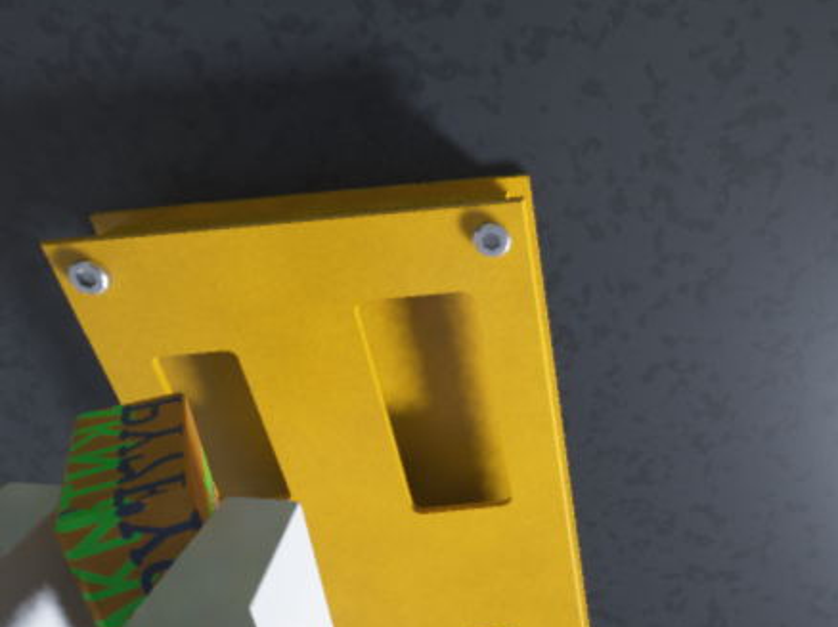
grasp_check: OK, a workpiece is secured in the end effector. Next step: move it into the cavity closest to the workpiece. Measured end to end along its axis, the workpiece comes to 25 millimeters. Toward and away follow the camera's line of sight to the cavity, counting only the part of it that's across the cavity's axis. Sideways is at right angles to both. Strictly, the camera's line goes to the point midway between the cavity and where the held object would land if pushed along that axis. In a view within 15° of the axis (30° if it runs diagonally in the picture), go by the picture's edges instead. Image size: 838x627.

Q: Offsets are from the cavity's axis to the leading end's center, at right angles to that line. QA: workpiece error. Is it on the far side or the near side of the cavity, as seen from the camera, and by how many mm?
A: Near side, 2.8 mm
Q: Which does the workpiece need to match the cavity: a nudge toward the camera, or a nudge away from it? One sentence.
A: It needs a nudge away from the camera.
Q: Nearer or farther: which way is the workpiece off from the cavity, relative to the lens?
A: Nearer
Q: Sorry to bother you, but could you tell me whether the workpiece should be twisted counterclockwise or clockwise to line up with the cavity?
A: Counterclockwise
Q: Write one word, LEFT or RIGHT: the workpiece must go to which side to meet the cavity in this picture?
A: RIGHT
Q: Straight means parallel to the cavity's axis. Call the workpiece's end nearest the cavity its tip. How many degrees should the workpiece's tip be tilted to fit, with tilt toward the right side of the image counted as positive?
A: 19°
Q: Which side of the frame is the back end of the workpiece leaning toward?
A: Right
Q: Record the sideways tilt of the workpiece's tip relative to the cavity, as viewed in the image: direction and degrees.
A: Left, 19°
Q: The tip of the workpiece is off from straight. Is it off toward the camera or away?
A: away
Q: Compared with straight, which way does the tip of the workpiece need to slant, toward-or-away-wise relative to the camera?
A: Toward the camera
